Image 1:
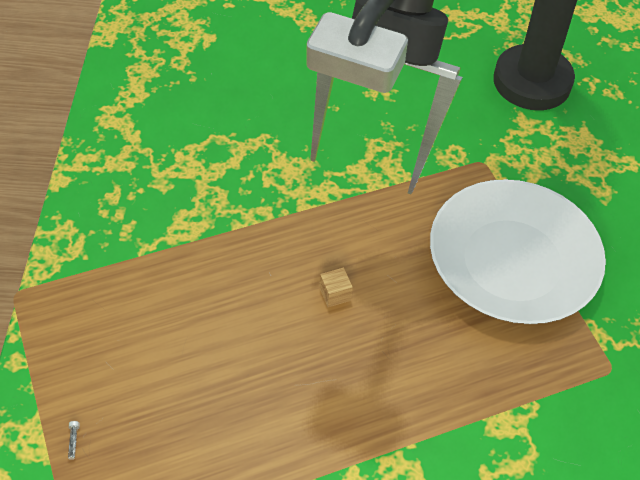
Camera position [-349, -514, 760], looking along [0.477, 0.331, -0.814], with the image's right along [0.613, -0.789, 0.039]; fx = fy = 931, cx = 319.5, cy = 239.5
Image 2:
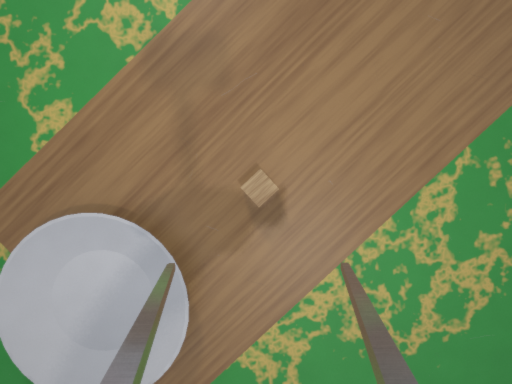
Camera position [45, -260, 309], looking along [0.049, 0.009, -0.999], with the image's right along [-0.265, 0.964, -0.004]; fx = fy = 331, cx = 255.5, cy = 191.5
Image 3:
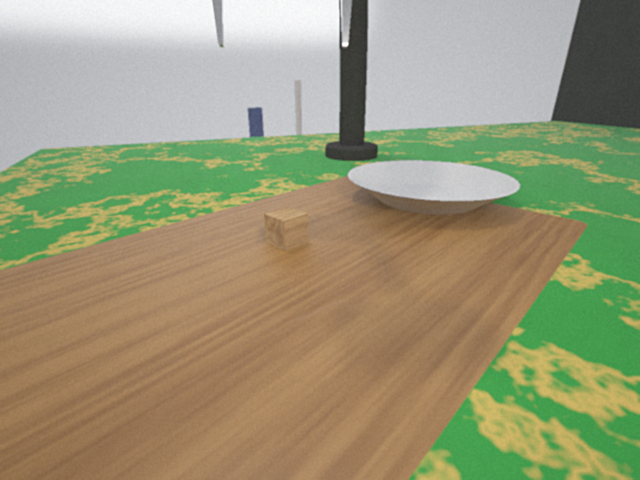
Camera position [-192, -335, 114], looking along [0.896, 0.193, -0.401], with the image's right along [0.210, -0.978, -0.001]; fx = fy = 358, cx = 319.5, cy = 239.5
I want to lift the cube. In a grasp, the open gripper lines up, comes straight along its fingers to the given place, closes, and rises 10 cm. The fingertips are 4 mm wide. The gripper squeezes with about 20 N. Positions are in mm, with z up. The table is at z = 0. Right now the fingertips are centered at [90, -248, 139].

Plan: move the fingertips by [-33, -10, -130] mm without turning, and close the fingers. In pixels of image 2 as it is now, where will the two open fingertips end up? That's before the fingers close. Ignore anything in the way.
[209, 188] and [304, 188]

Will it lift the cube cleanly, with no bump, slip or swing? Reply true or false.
true

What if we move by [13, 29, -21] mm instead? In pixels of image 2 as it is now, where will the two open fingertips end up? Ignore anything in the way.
[226, 289] and [373, 288]

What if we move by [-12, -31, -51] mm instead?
[154, 216] and [282, 215]
